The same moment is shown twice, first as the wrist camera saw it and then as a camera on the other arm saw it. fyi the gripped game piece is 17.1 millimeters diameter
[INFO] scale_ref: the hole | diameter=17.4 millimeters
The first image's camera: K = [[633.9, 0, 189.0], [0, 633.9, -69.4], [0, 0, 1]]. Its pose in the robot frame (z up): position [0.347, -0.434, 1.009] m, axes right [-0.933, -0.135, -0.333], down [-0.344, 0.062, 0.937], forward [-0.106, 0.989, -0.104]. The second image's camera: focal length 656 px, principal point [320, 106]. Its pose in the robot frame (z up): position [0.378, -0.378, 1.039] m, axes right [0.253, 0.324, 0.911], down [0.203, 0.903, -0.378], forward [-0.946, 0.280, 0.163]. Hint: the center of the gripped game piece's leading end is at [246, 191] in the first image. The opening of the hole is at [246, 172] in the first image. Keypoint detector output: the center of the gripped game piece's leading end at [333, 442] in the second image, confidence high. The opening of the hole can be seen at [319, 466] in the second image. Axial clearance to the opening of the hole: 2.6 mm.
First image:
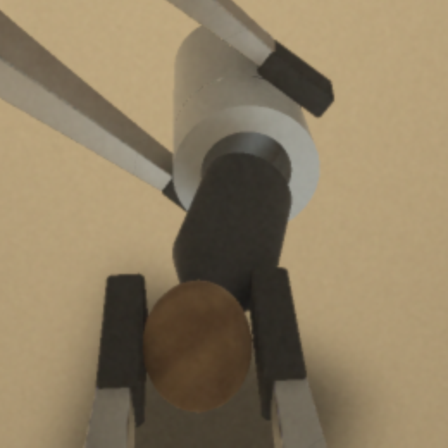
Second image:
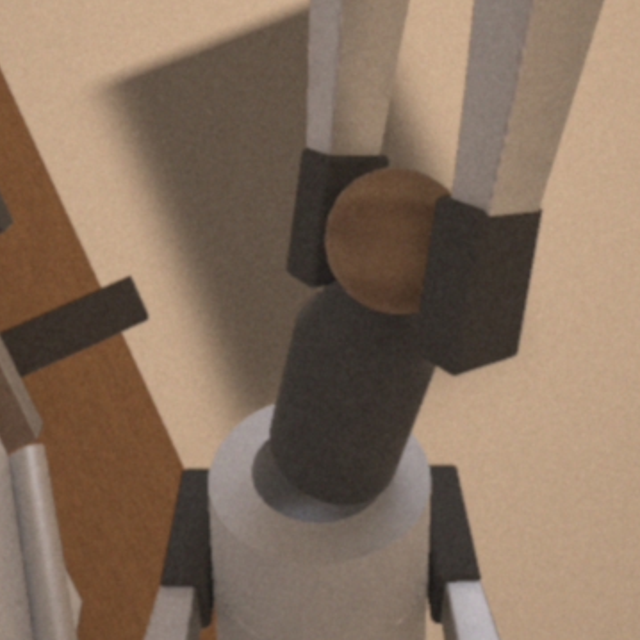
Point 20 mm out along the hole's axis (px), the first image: [259, 249]
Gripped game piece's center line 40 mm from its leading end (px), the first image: [182, 389]
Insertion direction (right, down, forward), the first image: [-0.02, -0.25, 0.97]
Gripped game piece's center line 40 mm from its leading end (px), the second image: [413, 185]
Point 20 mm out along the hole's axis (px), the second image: [317, 325]
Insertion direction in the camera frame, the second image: [0.01, 0.98, 0.21]
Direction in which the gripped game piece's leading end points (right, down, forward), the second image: [-0.20, 0.88, 0.43]
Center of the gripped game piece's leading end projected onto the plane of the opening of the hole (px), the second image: [333, 459]
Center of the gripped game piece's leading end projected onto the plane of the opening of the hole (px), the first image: [245, 182]

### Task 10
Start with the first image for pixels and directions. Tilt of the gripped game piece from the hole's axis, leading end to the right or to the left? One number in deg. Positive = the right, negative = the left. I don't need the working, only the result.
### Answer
+18

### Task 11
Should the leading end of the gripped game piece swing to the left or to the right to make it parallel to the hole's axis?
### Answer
Left

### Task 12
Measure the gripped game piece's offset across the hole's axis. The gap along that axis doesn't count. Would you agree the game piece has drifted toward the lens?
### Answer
No

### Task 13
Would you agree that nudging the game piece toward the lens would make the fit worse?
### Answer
No
